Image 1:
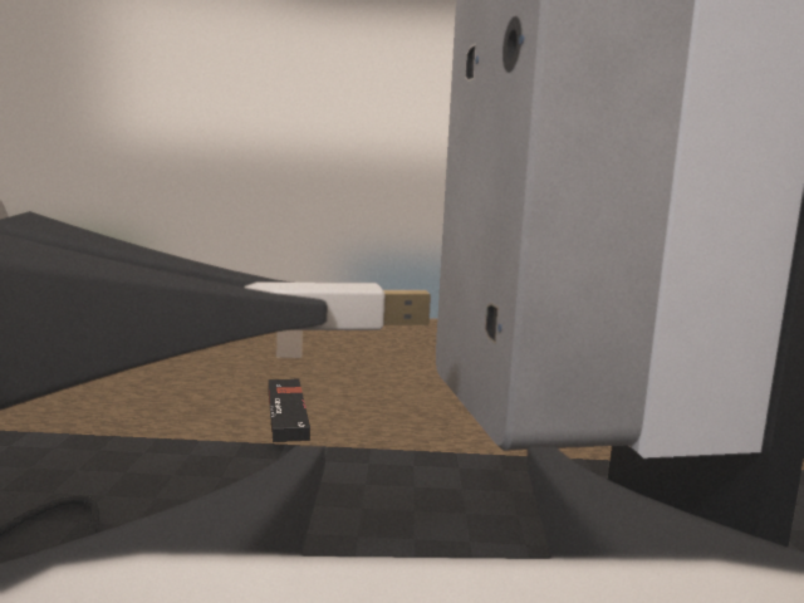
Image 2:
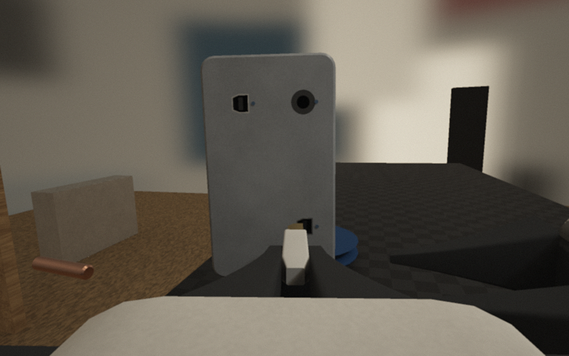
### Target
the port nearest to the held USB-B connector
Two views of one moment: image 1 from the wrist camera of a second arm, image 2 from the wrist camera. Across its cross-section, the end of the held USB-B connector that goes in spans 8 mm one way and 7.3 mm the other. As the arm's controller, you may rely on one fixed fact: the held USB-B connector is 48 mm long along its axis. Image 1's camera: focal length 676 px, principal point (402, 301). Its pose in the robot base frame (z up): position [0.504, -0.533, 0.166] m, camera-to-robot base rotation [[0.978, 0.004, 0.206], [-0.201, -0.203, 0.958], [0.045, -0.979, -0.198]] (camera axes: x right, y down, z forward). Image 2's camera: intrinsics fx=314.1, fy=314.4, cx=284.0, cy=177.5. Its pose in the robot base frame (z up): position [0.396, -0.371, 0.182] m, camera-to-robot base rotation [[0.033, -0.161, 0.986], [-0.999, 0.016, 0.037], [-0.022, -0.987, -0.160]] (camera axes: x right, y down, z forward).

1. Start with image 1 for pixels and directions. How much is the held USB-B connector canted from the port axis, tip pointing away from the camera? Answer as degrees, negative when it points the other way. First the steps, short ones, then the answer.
If it were straight, the held USB-B connector would be seen about 76° from end-on
It's seen about 76° from end-on
Its back end leans 76 - 76 = 0°
Answer: 0
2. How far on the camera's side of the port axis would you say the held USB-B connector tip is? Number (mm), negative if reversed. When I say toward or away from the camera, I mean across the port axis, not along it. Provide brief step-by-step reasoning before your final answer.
Image 1: tip at (426, 306), port at (491, 321)
Image 2: tip at (295, 231), port at (304, 226)
Let g be the gap along the axis, d the offset away from image 1's camera, and s the offset downward in image 1
s ≈ -3.8 mm
In image 1 it looks 16.2 mm out along the axis: 0.94 g + 0.33 d = 16.2
In image 2 it looks -4.8 mm across the axis (right is positive): -0.99 d + 0.14 s = -4.8
Solving: g = 15.7 mm, d = 4.3 mm
Answer: -4.3
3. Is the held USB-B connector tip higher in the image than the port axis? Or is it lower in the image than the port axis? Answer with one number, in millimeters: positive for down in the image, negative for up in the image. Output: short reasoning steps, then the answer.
Tip at (426, 306), port at (491, 321)
Gap along the axis ≈ 15.6 mm
Pushed straight in, it lands at (485, 306)
Its miss has a component of 14.9 px up in the image
Scale that way ≈ 3.93 px/mm
Offset = 14.9 / 3.93 = 3.8 mm
Answer: -3.8
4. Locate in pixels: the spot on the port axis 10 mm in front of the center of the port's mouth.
(453, 321)
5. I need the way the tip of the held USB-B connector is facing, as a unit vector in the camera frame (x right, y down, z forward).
[0.98, 0.00, 0.21]
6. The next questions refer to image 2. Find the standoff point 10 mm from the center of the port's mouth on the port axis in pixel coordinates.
(305, 232)
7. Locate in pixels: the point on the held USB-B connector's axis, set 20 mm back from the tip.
(295, 246)
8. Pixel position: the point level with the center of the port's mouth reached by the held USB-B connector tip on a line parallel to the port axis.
(295, 221)
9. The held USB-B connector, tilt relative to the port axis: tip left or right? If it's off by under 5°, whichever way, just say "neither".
neither
